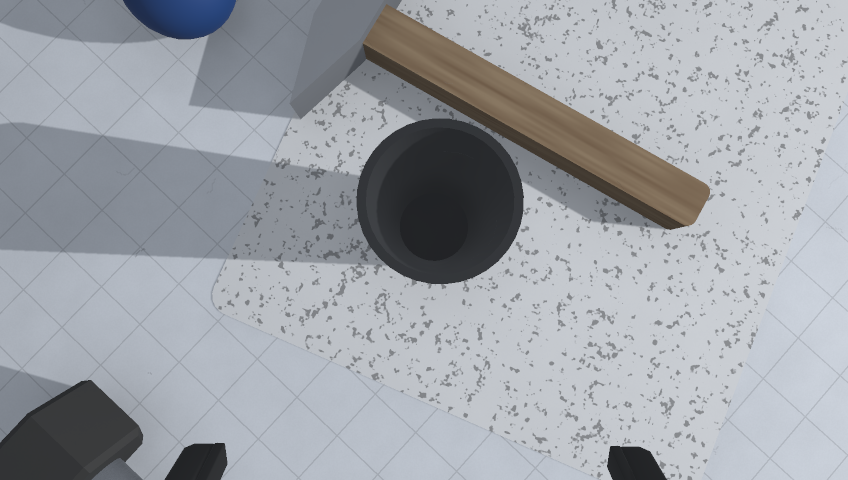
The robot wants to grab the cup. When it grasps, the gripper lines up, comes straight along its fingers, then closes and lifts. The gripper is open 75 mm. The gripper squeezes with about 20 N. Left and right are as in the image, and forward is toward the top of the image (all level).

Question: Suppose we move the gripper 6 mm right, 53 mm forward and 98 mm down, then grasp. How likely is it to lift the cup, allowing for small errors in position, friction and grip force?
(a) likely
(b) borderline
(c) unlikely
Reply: a

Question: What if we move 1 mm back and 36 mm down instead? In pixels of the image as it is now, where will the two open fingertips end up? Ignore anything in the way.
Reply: [274, 414] and [561, 417]

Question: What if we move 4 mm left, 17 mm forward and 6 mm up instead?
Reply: [198, 369] and [596, 372]

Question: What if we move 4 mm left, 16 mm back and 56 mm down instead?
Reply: [277, 451] and [533, 453]

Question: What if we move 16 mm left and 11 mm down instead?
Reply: [168, 438] and [516, 440]
